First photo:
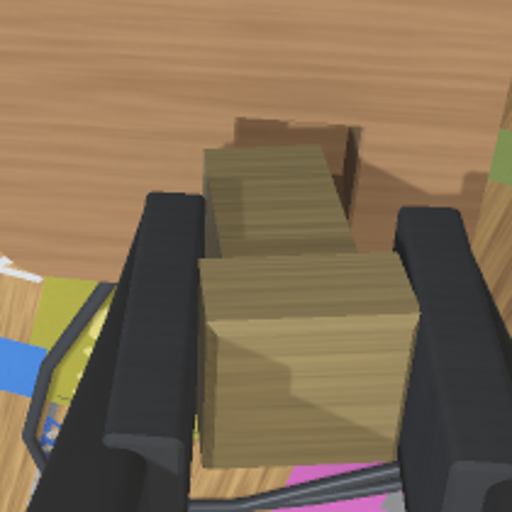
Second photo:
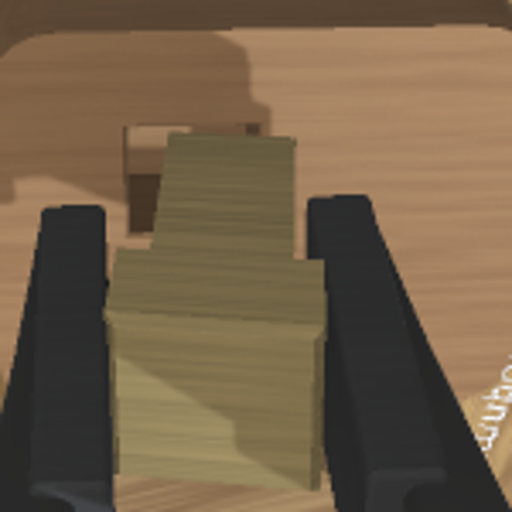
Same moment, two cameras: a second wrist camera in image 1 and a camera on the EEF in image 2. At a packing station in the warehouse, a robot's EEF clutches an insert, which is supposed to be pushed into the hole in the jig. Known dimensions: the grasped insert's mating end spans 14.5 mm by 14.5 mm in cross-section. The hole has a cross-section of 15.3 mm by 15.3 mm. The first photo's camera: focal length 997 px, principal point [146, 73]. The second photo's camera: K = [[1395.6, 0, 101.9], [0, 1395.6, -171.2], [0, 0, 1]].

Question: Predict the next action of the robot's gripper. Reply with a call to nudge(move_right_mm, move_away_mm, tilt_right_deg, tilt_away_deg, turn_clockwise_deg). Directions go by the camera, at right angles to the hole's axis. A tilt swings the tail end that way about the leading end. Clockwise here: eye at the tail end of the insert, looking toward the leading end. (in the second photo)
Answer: nudge(-4.5, 0.8, 9, 1, 2)
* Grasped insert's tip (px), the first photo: [259, 194]
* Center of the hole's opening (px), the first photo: [294, 175]
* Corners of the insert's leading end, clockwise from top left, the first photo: [203, 148], [320, 144], [311, 237], [201, 240]
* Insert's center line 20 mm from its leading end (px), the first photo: [285, 303]
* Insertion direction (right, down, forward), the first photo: [0.11, -0.49, 0.87]
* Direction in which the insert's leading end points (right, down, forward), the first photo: [-0.04, -0.49, 0.87]
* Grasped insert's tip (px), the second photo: [232, 186]
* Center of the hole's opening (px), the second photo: [192, 182]
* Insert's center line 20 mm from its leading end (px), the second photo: [222, 307]
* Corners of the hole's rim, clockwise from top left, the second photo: [127, 129], [259, 126], [255, 233], [127, 235]
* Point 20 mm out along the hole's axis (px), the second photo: [206, 300]
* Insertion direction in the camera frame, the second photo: [-0.02, -0.39, 0.92]
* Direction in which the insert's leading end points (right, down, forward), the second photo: [0.14, -0.39, 0.91]
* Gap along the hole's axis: 3 mm
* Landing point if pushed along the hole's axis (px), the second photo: [229, 171]
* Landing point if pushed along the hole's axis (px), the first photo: [259, 181]
